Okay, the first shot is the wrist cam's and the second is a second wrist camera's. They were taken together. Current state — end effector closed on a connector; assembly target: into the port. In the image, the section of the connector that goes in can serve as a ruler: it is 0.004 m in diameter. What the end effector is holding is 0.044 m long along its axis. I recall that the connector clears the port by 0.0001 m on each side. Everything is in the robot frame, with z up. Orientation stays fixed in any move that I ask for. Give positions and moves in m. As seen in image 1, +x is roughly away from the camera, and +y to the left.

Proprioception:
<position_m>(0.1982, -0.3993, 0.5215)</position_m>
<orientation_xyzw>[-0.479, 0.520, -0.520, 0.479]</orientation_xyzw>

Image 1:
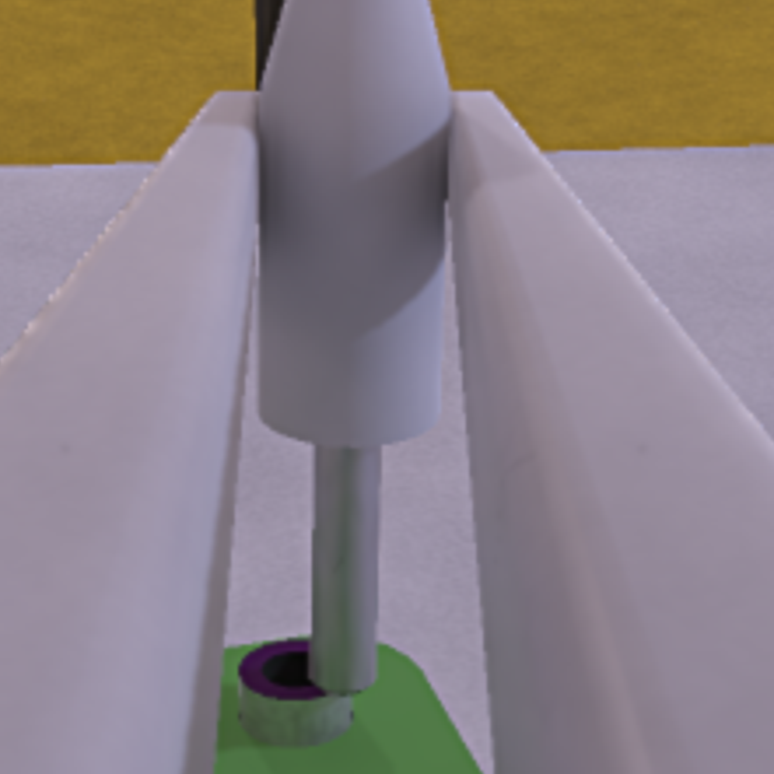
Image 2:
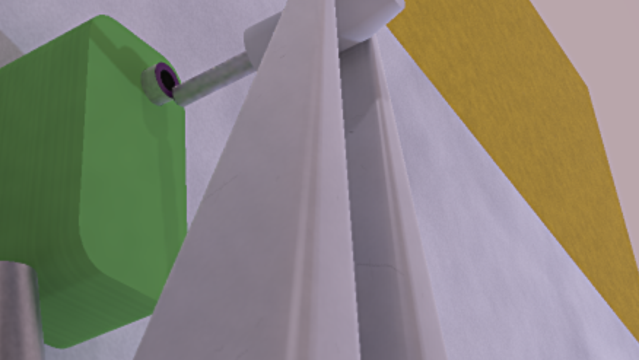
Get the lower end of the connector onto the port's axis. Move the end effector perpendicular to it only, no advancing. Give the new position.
(0.2005, -0.3966, 0.5215)
